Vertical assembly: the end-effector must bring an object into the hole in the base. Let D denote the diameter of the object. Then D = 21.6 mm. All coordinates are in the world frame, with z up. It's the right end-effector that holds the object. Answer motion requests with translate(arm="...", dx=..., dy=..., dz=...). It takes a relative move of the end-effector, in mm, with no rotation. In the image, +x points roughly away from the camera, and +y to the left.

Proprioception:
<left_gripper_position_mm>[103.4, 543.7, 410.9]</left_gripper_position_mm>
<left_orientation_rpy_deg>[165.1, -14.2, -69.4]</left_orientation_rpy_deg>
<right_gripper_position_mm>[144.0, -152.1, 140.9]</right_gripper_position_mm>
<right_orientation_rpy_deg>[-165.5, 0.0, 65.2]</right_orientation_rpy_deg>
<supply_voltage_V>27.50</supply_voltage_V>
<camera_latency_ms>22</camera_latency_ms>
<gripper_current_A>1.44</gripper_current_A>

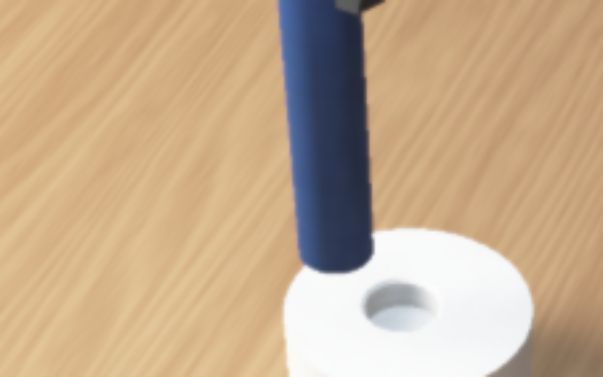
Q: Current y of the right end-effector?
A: -152.1
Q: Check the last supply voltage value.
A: 27.50 V
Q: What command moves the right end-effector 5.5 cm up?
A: translate(arm="right", dx=0.0, dy=0.0, dz=55.0)
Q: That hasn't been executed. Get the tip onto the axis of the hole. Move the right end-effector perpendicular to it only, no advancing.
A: translate(arm="right", dx=3.7, dy=-17.8, dz=0.0)
